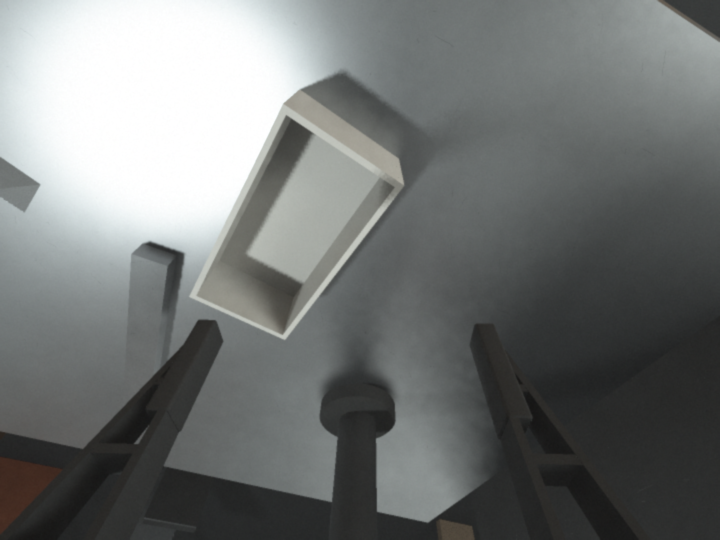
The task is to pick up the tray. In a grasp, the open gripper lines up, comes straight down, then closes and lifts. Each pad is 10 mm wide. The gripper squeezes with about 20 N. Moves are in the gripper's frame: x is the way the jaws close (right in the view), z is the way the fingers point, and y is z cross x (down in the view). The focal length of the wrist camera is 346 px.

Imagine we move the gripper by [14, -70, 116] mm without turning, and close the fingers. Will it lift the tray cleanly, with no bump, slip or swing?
No.

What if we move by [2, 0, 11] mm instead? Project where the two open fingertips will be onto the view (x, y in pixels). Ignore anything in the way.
[234, 313] and [470, 316]

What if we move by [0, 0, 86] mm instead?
[270, 230] and [438, 231]

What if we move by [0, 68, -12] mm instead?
[244, 446] and [452, 451]

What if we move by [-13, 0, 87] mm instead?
[249, 230] and [416, 231]
